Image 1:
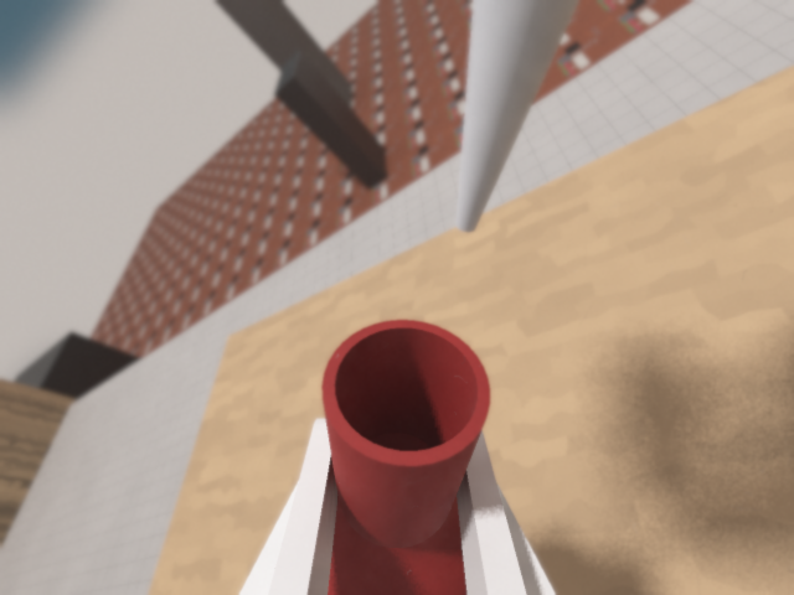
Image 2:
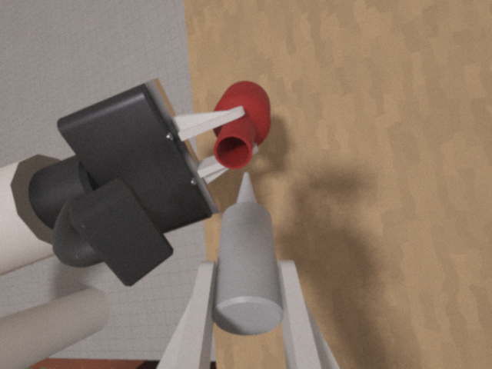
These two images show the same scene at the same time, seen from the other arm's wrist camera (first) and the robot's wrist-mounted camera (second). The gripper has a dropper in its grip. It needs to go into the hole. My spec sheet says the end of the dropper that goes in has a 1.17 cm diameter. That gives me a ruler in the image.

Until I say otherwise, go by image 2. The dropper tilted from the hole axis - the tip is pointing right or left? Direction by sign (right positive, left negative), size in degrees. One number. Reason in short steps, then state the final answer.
Tip at (246, 174)
50 mm back along its center line: (247, 250)
If it were straight, that would be at (235, 246)
The difference has a component of 12.4 px right
At about 2.81 px/mm, that's 12.4 / 2.81 = 4.4 mm
Its rear end leans asin(4.4 / 50) = 5° that way, so its tip points left
So: -5
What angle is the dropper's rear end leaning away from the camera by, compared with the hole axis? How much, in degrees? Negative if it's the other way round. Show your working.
Tip at (246, 174)
50 mm back along its center line: (247, 250)
If it were straight, that would be at (235, 246)
The difference has a component of 2.6 px farther from the camera
At about 1.98 px/mm, that's 2.6 / 1.98 = 1.3 mm
Its rear end leans asin(1.3 / 50) = 1° that way, so its tip points closer to the camera
So: 1
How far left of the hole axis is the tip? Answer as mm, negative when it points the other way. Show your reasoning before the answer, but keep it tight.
Tip at (246, 174), hole at (232, 152)
Gap along the axis ≈ 20.1 mm
Pushed straight in, it lands at (249, 156)
Its miss has a component of 16.9 px right
Scale that way ≈ 1.71 px/mm
Offset = 16.9 / 1.71 = 9.9 mm
So: -9.9
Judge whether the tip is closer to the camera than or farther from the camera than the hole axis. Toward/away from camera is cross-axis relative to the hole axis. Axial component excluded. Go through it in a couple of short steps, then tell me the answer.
Image 2: tip at (246, 174), hole at (232, 152)
Image 1: tip at (465, 226), hole at (406, 381)
Let g be the gap along the axis, d the offset away from image 2's camera, and s the offset to the right in image 2
s ≈ 9.9 mm
In image 2 it looks 8.9 mm out along the axis: 0.45 g + 0.89 d - 0.07 s = 8.9
In image 1 it looks 18.2 mm out along the axis: 0.55 g - 0.37 d + 0.75 s = 18.2
Solving: g = 20.0 mm, d = 0.7 mm
So: farther
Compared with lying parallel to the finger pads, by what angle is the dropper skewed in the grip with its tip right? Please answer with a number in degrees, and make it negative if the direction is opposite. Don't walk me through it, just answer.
0
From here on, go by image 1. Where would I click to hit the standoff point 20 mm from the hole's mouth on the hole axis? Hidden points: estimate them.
(418, 271)
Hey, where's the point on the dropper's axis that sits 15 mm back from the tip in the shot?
(501, 86)
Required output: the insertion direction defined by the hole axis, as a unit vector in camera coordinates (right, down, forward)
[-0.04, 0.71, 0.70]
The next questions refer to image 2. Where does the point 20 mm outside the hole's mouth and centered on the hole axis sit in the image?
(228, 168)
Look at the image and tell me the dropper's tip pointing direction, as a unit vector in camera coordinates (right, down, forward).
[0.00, -0.57, 0.82]
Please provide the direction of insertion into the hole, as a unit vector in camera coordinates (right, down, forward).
[0.08, -0.53, 0.84]
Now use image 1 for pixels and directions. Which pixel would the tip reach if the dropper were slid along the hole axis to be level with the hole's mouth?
(444, 337)
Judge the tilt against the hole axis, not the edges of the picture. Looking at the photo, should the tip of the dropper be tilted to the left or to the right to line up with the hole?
To the right.
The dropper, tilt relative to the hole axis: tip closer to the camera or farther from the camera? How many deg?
closer, 4 deg
